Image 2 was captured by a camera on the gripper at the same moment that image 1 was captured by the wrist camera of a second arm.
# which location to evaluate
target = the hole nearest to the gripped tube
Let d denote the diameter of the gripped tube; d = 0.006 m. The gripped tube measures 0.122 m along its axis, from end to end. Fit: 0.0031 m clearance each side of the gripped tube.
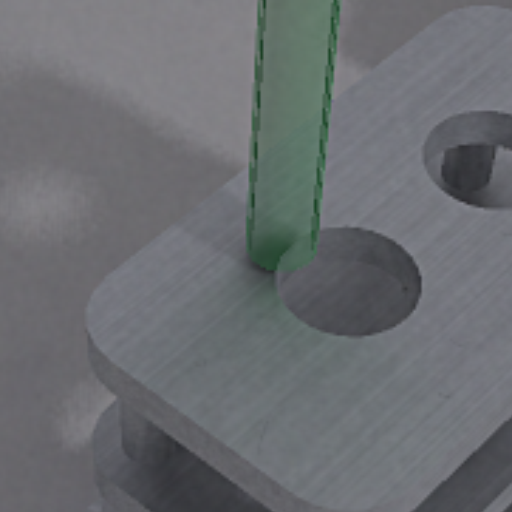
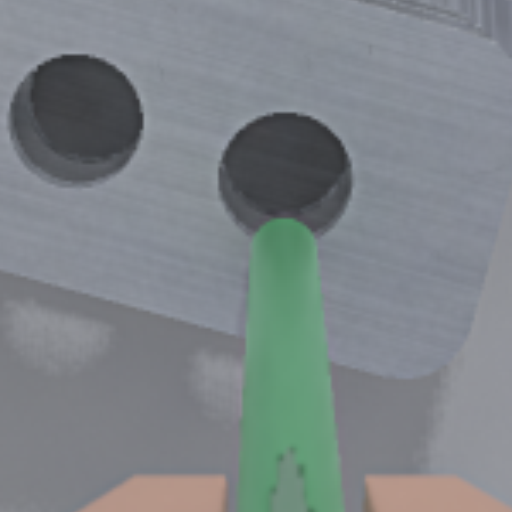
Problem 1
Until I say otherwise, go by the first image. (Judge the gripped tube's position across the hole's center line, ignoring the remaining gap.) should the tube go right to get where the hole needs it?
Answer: yes
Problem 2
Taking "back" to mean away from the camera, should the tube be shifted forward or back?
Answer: forward
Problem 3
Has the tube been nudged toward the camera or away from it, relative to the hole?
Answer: Away from it
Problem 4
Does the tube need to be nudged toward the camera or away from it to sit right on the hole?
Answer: Toward it
